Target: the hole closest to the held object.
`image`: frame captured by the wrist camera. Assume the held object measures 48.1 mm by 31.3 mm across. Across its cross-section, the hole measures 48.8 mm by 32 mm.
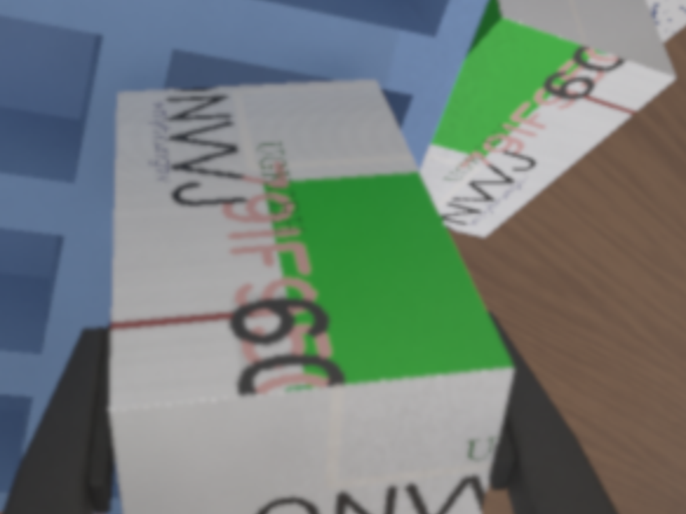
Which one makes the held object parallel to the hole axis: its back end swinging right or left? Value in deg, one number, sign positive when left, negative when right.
-1
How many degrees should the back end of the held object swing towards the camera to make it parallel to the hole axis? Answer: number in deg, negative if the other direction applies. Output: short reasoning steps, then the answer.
If it were straight, the held object would be seen about 31° from end-on
It's seen about 34° from end-on
Its back end leans 34 - 31 = 3° away from the camera, so its leading end points towards the camera
Final answer: +3
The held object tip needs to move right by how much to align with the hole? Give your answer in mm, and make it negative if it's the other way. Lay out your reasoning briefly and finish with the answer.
Leading end at [249, 156], hole at [276, 144]
Gap along the axis ≈ 3.6 mm
Pushed straight in, it lands at [247, 147]
Its miss has a component of 28.9 px left
Scale that way ≈ 5.03 px/mm
Offset = 28.9 / 5.03 = 5.7 mm
Final answer: +5.7
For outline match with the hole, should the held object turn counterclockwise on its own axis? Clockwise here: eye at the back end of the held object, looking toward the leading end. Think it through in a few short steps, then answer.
Across its leading end, its midline runs from [124, 164] to [369, 148]
Matched to the hole, that would run from [125, 136] to [363, 174]
So it's rolled about 15° counterclockwise
Final answer: no
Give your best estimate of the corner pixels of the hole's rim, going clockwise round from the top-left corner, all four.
[172, 48], [414, 94], [364, 225], [138, 192]
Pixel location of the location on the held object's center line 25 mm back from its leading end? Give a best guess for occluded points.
[265, 234]
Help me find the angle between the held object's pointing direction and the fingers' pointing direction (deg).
7
